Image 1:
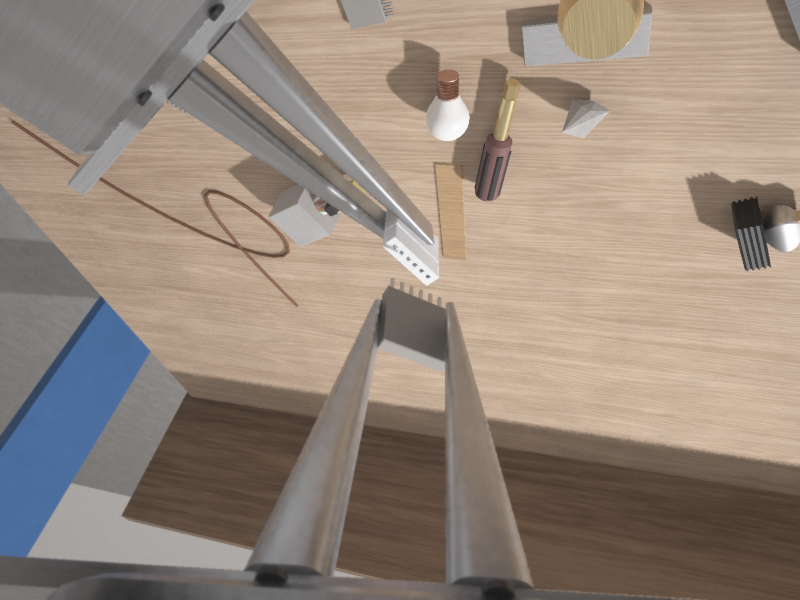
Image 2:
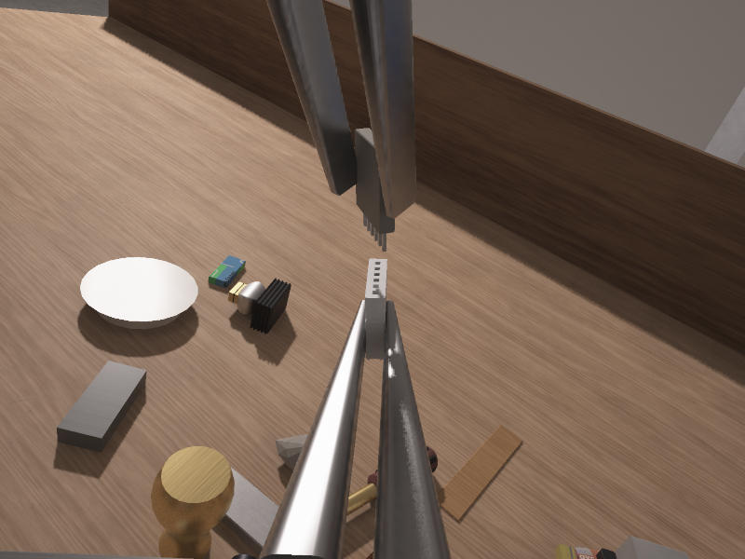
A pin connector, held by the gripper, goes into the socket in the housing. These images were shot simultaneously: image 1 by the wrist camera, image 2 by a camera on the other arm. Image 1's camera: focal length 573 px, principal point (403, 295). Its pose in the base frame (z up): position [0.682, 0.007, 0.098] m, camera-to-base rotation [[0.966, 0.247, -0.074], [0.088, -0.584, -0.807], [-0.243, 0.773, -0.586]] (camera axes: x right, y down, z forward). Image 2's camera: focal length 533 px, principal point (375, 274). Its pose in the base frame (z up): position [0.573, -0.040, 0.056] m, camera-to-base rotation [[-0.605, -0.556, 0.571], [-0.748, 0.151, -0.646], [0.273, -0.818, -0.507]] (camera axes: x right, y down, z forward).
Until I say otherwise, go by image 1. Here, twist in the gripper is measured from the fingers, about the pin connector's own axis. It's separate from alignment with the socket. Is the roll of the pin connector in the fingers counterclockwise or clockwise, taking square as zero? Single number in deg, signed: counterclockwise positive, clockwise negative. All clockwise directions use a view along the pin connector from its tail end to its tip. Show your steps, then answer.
Across its tip, its midline runs from (391, 278) to (440, 298)
Square in the fingers, that would run from (388, 288) to (444, 289)
So it's rolled about 27° clockwise
Answer: -27
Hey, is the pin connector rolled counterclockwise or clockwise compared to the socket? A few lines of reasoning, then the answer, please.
Across its tip, its midline runs from (391, 278) to (440, 298)
Matched to the socket, that would run from (397, 272) to (434, 304)
So it's rolled about 21° counterclockwise
Answer: counterclockwise
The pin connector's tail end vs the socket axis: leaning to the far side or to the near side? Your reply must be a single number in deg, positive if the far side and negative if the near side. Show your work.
Tip at (416, 288)
30 mm back along its center line: (413, 356)
If it were straight, that would be at (413, 356)
The difference has a component of 0.0 px to the near side
At about 2.28 px/mm, that's 0.0 / 2.28 = 0.0 mm
Its tail end leans asin(0.0 / 30) = 0° that way
Answer: 0
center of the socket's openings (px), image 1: (411, 262)
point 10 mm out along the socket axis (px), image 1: (410, 281)
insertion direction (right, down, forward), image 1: [0.04, -0.67, 0.74]
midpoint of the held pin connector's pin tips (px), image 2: (374, 237)
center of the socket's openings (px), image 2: (376, 277)
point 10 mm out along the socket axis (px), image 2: (376, 248)
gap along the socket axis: 12.6 mm
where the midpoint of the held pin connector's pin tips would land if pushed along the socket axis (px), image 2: (374, 273)
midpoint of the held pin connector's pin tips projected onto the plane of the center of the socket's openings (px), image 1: (417, 264)
